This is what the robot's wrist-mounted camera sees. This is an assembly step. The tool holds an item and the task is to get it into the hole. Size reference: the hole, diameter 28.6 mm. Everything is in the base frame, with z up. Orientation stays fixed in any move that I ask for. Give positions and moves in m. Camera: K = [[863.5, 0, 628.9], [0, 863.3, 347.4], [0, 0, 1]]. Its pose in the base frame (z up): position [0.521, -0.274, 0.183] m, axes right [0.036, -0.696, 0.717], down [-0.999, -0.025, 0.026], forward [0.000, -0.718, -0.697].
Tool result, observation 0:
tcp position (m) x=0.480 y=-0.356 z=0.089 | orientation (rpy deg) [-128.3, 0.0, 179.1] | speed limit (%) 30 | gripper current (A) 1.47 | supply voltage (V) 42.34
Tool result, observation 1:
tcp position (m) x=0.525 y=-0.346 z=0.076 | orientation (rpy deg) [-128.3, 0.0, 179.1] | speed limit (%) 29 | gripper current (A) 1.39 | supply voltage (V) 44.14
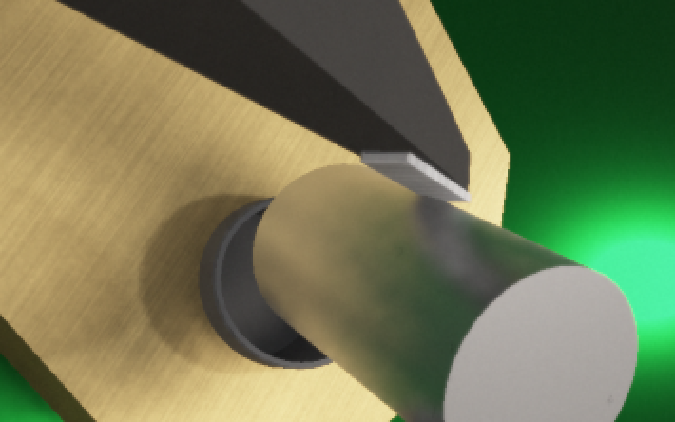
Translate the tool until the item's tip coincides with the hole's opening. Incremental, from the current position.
x=-0.004 y=-0.003 z=-0.019

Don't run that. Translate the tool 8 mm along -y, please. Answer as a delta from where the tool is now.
x=0.000 y=-0.008 z=0.000
